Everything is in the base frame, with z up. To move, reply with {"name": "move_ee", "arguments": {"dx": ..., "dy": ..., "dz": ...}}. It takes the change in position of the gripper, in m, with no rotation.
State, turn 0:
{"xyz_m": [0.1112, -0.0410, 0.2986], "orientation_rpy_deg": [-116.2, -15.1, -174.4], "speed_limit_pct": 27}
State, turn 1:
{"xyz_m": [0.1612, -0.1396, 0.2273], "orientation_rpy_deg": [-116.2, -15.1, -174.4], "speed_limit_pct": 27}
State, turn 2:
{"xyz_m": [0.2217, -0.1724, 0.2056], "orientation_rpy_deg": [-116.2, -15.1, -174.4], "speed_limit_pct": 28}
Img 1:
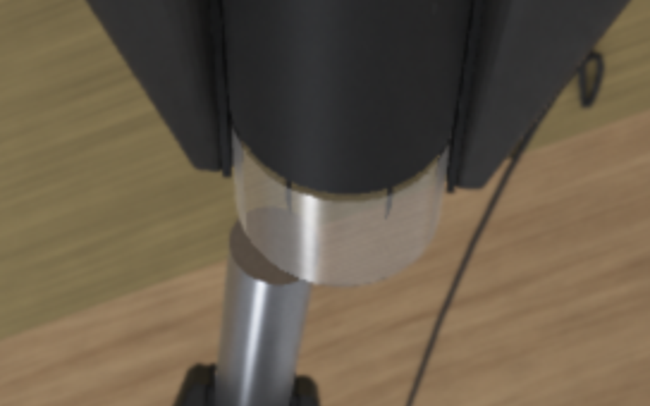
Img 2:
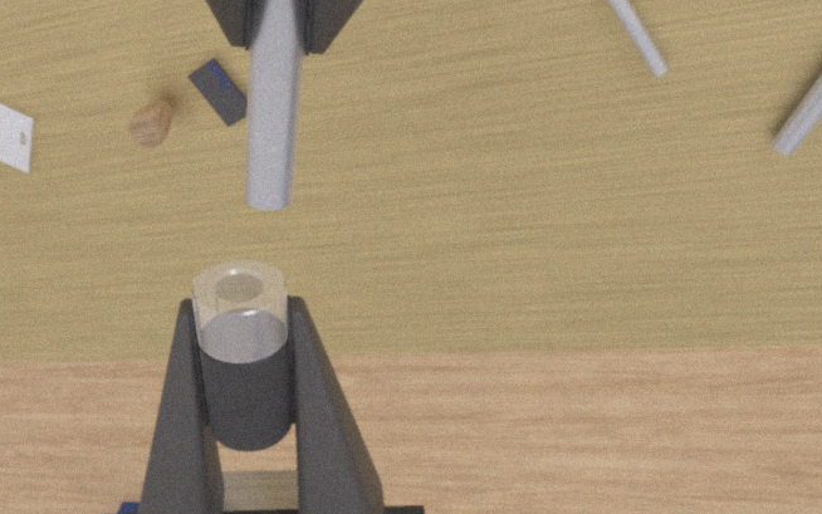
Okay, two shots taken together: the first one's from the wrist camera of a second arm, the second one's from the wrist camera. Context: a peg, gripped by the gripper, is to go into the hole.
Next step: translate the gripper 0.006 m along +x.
{"name": "move_ee", "arguments": {"dx": 0.0060, "dy": 0.0000, "dz": 0.0000}}
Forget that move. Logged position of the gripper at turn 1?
[0.1612, -0.1396, 0.2273]
